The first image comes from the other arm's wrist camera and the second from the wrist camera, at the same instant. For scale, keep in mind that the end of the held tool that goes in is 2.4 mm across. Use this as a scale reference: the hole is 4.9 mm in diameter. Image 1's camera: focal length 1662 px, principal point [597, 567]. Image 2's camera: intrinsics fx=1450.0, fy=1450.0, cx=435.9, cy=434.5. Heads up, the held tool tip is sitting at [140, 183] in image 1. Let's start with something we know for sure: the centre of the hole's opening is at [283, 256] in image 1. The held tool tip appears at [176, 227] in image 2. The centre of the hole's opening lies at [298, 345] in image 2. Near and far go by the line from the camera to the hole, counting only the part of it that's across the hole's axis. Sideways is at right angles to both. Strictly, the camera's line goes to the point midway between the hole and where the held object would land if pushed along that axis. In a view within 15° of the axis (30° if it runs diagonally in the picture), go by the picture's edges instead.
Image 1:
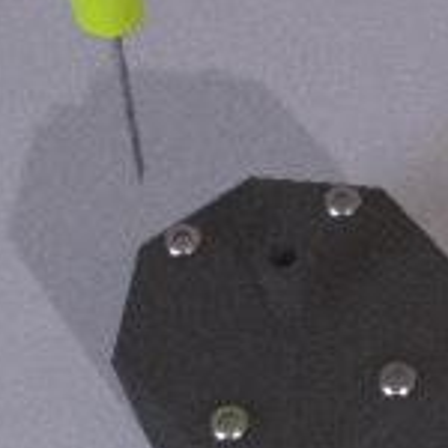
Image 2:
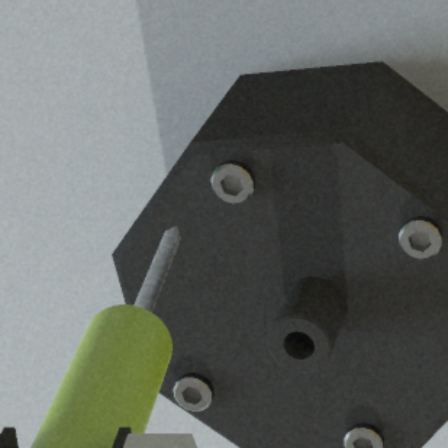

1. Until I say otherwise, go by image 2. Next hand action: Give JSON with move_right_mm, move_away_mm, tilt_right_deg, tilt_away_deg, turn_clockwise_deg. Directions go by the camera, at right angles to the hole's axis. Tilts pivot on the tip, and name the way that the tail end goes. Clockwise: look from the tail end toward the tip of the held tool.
{"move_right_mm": 23.8, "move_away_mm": 11.5, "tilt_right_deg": -5, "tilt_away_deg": 6, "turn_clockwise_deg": 0}

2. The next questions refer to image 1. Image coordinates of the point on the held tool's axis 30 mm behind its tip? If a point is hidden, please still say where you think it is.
[115, 46]

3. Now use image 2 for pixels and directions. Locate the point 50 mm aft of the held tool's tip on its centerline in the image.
[107, 397]

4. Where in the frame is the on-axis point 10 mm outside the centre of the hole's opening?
[284, 379]

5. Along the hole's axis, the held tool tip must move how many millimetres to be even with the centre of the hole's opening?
6.2 mm

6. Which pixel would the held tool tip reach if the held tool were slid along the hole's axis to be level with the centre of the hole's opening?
[188, 209]

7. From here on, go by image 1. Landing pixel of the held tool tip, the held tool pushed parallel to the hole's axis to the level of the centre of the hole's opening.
[148, 205]
